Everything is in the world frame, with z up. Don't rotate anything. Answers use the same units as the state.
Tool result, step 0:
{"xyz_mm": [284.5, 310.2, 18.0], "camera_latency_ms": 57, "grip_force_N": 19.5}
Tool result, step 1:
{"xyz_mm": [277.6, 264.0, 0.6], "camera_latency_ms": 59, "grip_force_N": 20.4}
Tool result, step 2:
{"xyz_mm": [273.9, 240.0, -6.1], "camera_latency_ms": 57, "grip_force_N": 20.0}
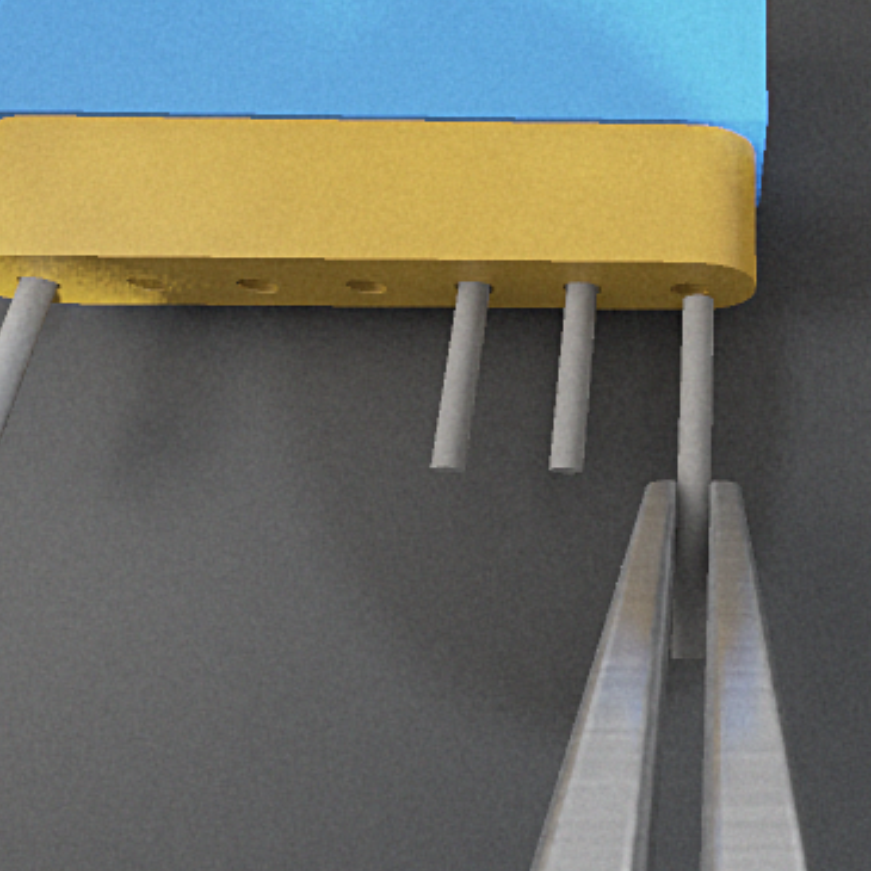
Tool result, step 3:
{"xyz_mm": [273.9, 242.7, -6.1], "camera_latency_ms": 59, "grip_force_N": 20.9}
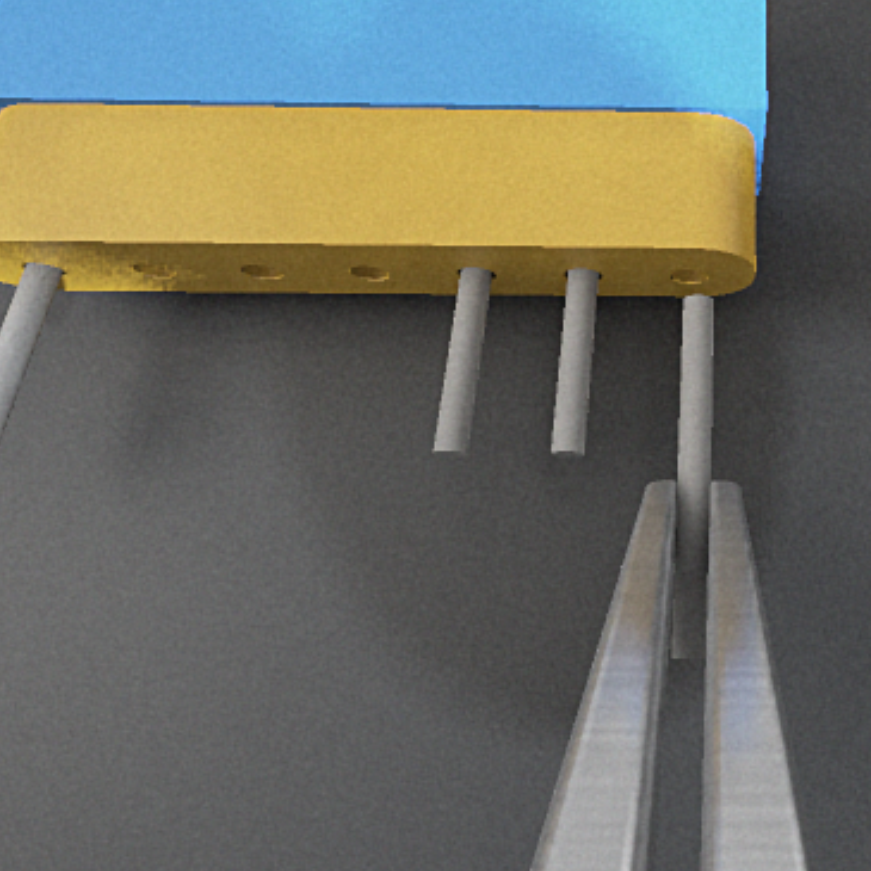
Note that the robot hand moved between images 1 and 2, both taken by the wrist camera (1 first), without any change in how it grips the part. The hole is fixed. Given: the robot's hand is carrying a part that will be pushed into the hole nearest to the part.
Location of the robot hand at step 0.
[284.5, 310.2, 18.0]
